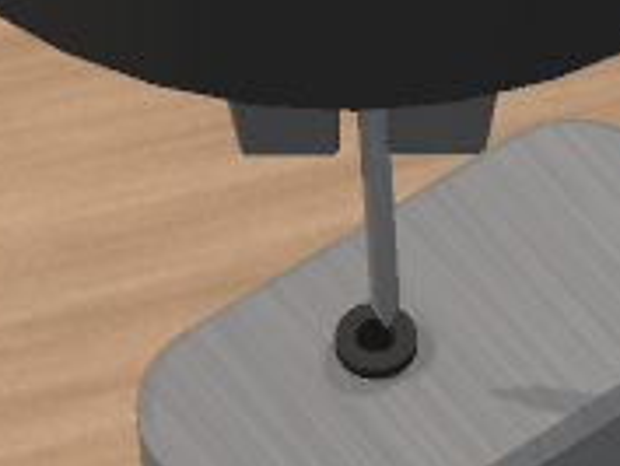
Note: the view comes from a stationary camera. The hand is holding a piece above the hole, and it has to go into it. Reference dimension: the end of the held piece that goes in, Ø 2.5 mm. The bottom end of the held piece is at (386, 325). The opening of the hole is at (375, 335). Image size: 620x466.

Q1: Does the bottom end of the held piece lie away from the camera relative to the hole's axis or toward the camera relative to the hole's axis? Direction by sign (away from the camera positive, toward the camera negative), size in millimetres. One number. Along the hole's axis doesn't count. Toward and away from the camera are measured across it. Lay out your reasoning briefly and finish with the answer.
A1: Tip at (386, 325), hole at (375, 335)
Gap along the axis ≈ 6.7 mm
Pushed straight in, it lands at (387, 368)
Its miss has a component of 33.2 px toward the camera
Scale that way ≈ 9.42 px/mm
Offset = 33.2 / 9.42 = 3.5 mm
So: -3.5
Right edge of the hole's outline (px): (396, 335)
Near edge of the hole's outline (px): (376, 352)
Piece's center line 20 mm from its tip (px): (378, 195)
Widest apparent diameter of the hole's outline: 41 px
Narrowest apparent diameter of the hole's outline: 34 px
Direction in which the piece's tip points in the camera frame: [0.00, 0.52, 0.85]
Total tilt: 2 degrees
